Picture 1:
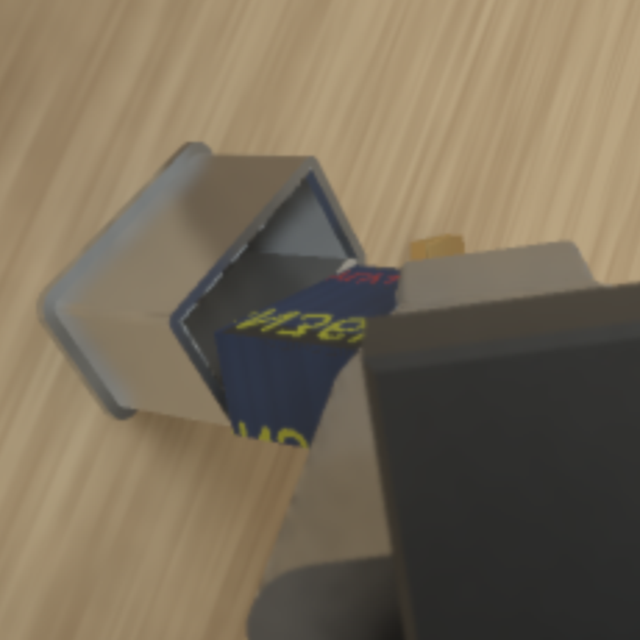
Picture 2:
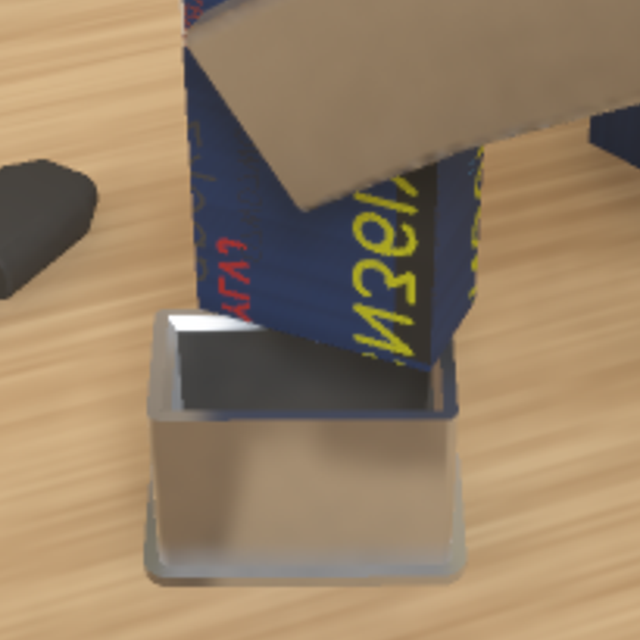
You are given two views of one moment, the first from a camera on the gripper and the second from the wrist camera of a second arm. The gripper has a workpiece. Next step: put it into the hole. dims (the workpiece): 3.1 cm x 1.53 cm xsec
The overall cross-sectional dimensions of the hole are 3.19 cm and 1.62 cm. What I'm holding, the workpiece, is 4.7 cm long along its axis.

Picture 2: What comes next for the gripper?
Turn the workpiece 24° counterclockwise, as seen from its rear end. Shift the workpiece 4.3 mm left and 7.2 mm toward the camera. Then guide it straight in.

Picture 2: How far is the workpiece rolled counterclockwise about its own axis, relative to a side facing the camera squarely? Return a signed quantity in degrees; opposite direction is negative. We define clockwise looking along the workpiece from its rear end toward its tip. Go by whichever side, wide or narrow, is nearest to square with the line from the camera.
-24
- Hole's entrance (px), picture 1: [275, 288]
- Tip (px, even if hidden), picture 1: [294, 345]
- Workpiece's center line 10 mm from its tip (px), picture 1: [346, 352]
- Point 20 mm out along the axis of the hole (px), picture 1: [381, 298]
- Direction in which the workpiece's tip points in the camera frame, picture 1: [-0.79, -0.06, 0.60]
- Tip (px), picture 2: [337, 307]
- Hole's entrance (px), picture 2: [303, 362]
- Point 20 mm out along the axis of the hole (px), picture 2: [300, 228]
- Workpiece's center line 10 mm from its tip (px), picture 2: [337, 241]
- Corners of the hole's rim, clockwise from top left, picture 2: [176, 322], [429, 322], [434, 405], [170, 405]
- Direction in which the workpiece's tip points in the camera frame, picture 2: [-0.03, 0.69, 0.72]
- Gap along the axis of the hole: 2.9 mm
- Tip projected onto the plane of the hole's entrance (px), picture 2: [337, 326]
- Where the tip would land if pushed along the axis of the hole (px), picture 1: [280, 343]
